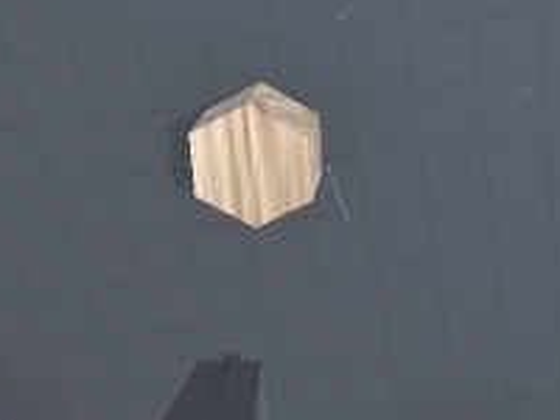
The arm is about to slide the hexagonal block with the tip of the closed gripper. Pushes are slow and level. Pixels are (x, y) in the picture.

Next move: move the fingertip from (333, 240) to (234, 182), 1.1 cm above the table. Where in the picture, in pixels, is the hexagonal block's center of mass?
(258, 155)

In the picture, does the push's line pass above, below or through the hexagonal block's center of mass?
Below it

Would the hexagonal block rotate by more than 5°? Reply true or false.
true
